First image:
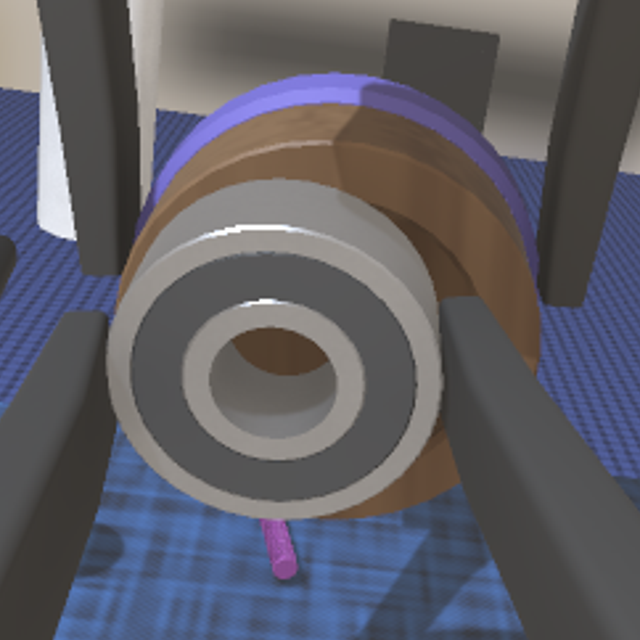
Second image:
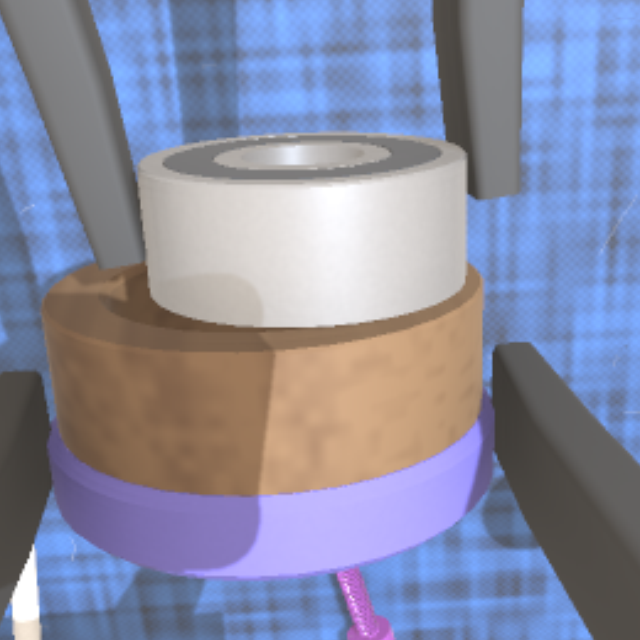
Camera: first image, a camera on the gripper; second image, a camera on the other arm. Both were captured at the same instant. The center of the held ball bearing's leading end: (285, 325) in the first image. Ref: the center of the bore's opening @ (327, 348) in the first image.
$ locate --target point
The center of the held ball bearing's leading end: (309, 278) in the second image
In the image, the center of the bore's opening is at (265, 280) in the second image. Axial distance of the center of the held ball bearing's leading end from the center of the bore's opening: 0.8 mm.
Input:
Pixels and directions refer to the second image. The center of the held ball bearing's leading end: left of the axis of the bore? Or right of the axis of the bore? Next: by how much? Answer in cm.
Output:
0.48 cm right

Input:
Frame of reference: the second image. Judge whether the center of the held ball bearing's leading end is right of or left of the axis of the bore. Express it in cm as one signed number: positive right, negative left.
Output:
0.48

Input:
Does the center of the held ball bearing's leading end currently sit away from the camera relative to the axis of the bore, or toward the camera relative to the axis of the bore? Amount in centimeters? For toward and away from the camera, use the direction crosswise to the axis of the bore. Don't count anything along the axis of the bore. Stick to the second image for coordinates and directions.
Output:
0.30 cm toward

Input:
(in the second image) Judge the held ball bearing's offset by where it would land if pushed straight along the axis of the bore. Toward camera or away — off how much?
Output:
3.0 mm toward the camera.
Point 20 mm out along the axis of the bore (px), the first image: (315, 442)
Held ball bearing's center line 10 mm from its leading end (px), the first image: (276, 367)
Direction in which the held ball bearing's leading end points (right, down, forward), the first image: [0.03, -0.47, 0.88]
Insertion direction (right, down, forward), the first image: [0.03, -0.47, 0.88]
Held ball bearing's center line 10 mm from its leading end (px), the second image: (304, 188)
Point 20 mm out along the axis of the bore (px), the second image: (253, 98)
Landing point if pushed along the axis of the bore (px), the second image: (309, 285)
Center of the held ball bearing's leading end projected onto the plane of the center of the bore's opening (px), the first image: (286, 321)
